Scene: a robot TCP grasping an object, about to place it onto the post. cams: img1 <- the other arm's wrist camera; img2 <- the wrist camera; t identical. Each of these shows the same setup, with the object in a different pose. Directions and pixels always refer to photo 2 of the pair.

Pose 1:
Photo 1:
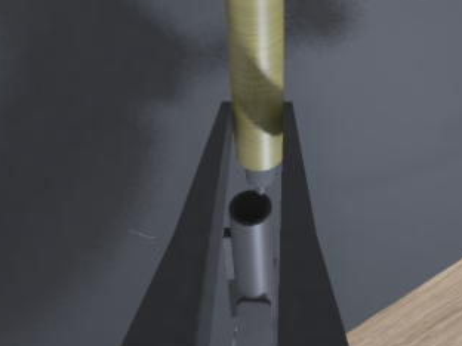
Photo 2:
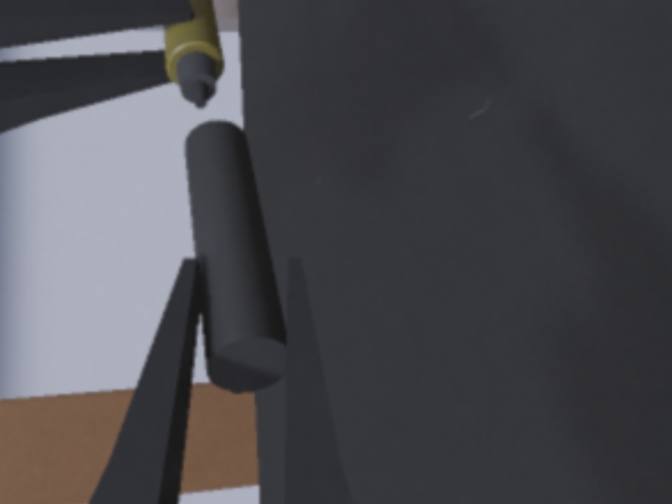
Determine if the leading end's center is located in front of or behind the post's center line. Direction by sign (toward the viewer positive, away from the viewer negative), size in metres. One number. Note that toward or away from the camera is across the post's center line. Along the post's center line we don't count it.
-0.0038

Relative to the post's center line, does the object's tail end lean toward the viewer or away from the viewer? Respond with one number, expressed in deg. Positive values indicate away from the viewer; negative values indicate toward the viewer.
-1

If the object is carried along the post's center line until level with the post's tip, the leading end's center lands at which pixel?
(211, 116)

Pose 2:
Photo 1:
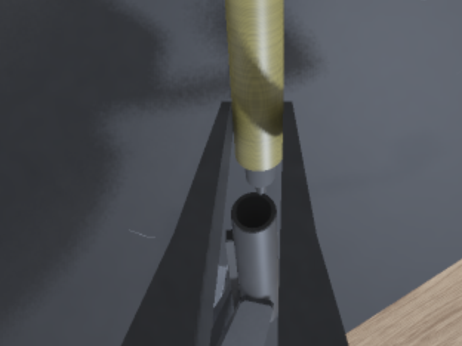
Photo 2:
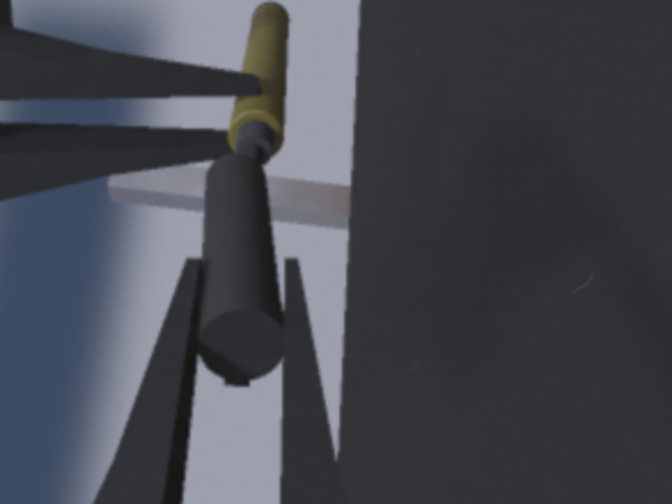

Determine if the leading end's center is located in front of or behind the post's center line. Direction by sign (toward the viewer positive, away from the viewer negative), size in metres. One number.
-0.0023

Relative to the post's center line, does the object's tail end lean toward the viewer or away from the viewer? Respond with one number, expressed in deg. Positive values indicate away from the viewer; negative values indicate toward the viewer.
-1

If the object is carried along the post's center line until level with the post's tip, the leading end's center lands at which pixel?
(237, 170)

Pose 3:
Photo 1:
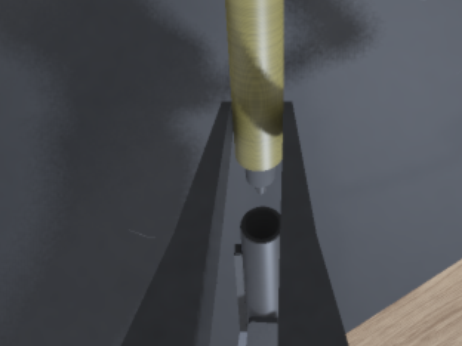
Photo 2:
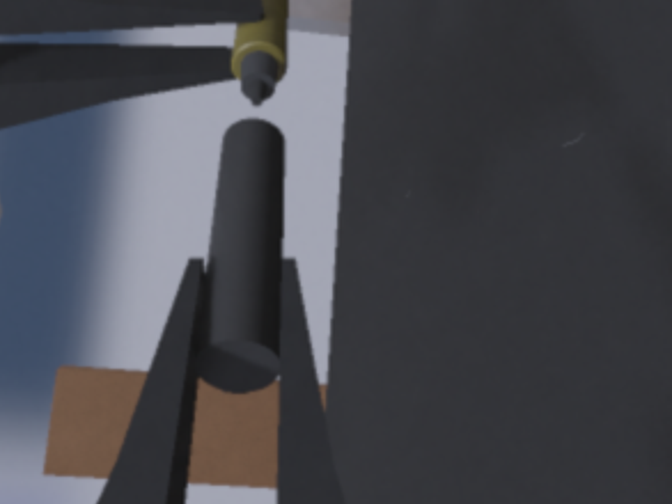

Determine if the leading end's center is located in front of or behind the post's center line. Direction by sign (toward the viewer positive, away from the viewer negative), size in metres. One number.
0.0000

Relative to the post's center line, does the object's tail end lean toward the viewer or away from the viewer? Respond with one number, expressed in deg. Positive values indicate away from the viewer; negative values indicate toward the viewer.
0

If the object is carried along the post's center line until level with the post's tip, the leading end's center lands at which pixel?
(256, 101)

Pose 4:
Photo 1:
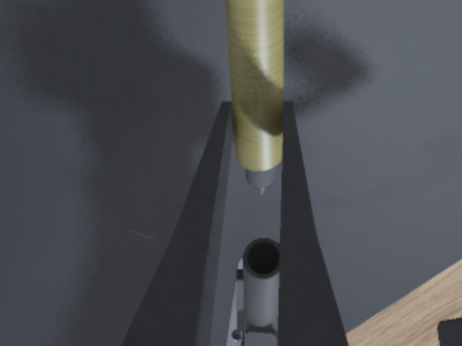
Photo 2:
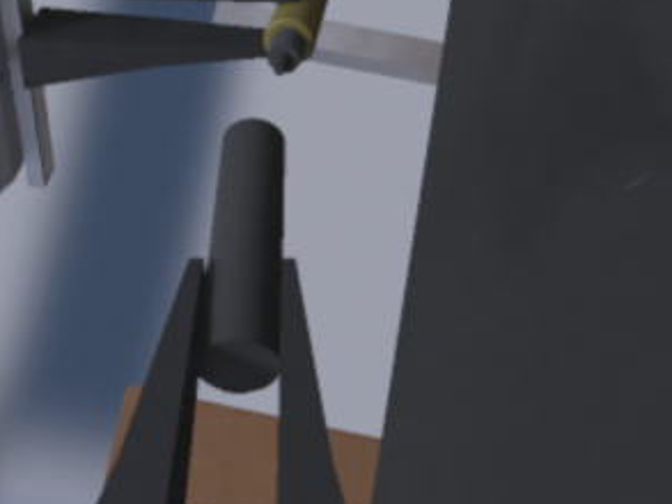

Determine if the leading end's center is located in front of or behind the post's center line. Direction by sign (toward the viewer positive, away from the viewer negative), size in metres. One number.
+0.0001

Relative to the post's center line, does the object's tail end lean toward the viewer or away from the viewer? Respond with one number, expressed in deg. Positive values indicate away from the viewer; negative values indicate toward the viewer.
+1

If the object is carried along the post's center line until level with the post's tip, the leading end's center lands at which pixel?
(279, 70)

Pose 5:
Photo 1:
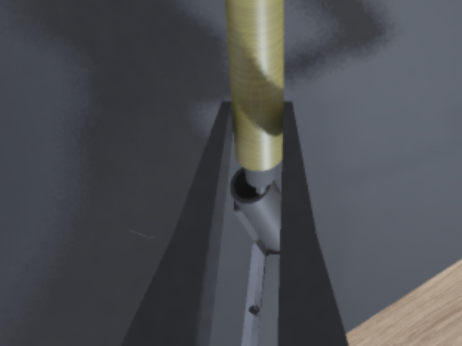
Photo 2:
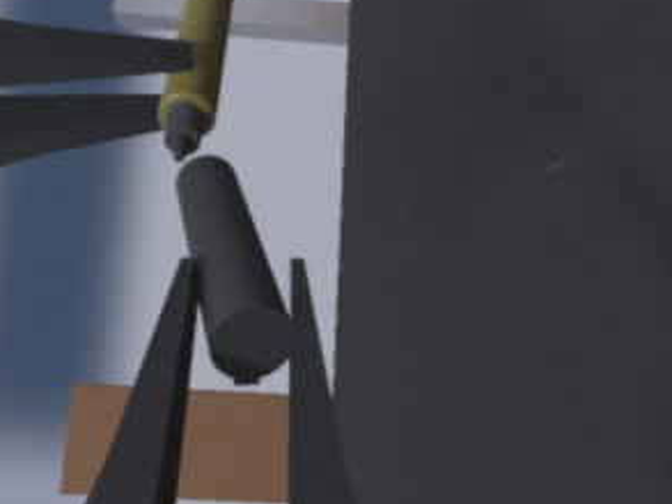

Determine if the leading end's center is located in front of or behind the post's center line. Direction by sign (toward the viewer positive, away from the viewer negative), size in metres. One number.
-0.0025

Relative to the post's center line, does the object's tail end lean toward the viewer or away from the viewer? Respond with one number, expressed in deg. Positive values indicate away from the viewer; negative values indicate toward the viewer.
-16

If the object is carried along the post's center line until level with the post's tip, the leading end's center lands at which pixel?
(208, 171)

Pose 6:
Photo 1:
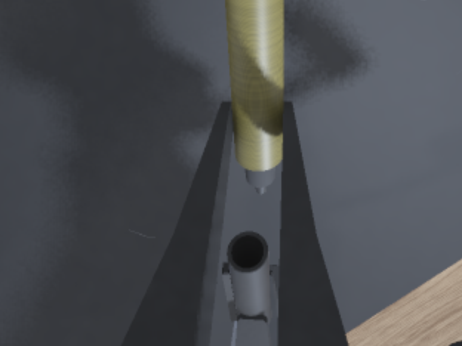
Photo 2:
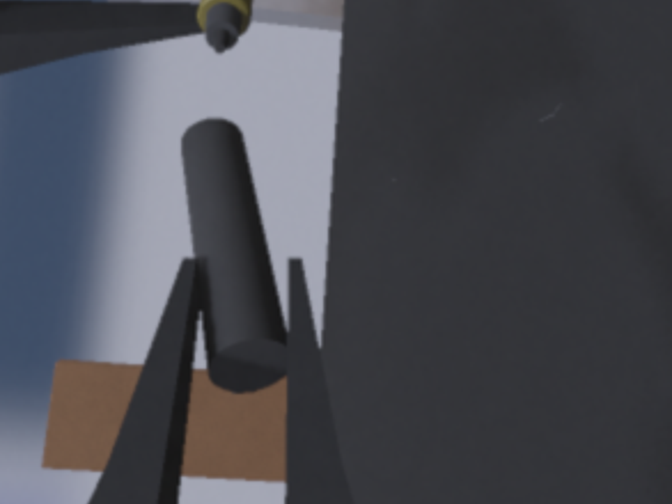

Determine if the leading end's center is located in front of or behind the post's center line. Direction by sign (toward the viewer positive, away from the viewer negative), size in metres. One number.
-0.0048

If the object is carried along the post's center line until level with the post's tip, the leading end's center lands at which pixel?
(222, 66)
